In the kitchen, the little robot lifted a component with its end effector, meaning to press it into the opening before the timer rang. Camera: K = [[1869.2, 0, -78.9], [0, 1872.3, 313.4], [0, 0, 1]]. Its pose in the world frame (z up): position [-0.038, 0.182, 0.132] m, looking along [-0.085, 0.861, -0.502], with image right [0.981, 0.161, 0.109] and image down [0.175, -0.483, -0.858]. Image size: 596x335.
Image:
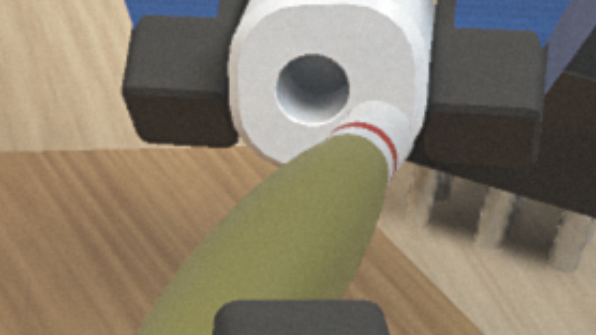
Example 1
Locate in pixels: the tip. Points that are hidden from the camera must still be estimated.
(377, 134)
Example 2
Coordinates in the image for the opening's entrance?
(312, 89)
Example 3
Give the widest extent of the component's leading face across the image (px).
74 px
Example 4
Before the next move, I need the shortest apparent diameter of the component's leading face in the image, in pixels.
67 px
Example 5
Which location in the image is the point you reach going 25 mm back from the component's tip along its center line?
(273, 269)
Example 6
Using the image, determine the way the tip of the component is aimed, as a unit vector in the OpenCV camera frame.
[0.46, -0.42, 0.78]
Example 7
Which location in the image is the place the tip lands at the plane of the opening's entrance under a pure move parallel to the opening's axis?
(385, 97)
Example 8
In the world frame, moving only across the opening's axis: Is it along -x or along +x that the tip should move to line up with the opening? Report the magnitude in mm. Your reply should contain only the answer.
-x, 6 mm
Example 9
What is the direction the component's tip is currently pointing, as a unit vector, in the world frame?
[0.31, 0.95, 0.02]
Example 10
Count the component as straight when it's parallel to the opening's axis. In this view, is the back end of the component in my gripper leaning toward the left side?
Yes
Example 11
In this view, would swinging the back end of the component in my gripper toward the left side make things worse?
Yes
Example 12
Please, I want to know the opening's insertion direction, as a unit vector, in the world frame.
[0.12, 0.99, -0.03]
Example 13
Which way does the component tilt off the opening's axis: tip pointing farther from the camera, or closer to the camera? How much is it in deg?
closer, 3.1°
